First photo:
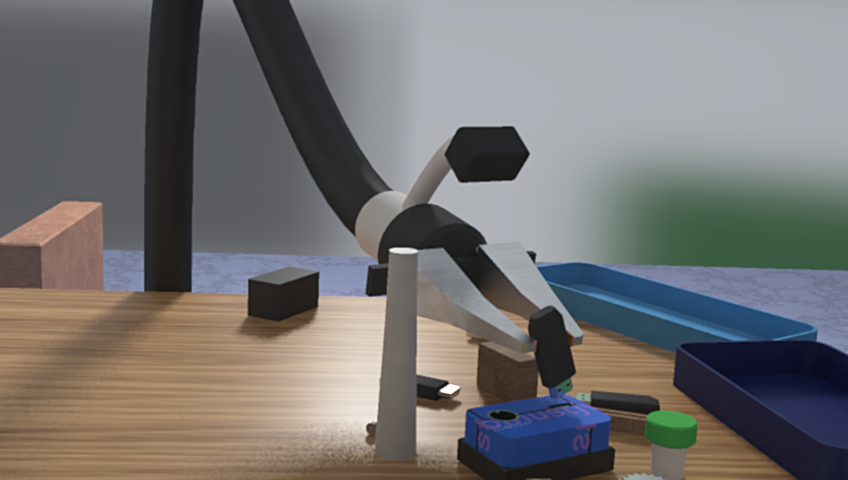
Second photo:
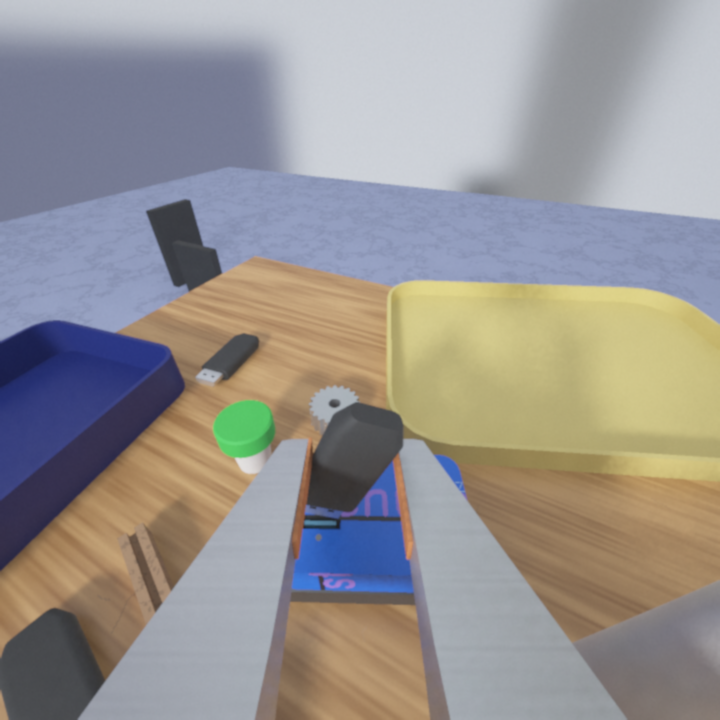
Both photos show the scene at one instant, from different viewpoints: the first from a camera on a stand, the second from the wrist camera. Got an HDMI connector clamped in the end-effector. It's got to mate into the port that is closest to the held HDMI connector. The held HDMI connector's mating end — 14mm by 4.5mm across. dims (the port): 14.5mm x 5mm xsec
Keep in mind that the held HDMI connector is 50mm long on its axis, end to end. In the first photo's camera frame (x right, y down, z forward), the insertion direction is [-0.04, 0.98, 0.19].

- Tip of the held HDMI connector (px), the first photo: [562, 392]
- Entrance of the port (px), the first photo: [560, 405]
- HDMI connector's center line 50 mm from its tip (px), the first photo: [542, 312]
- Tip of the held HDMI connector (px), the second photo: [318, 508]
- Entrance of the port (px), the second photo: [320, 521]
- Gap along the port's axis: 7.6 mm
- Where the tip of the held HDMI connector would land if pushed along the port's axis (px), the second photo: [320, 519]
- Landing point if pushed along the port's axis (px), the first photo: [561, 406]

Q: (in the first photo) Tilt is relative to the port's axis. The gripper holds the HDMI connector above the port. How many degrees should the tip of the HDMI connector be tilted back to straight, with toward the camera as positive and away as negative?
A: +14°

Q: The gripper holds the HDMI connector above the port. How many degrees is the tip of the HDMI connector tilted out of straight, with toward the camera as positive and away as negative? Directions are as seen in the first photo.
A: -14°

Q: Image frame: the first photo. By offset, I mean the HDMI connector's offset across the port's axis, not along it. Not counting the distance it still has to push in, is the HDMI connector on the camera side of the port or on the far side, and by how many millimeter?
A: On the camera side, 0.7 mm.

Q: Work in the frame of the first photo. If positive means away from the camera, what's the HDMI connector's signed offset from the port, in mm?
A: -0.7 mm

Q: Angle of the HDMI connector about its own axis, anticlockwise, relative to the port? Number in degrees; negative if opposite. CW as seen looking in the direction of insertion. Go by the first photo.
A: 1

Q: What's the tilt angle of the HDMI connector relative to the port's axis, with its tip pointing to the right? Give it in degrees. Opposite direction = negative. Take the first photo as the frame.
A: 16

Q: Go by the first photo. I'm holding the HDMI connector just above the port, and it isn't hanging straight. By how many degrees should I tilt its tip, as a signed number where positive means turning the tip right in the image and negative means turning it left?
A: -16°
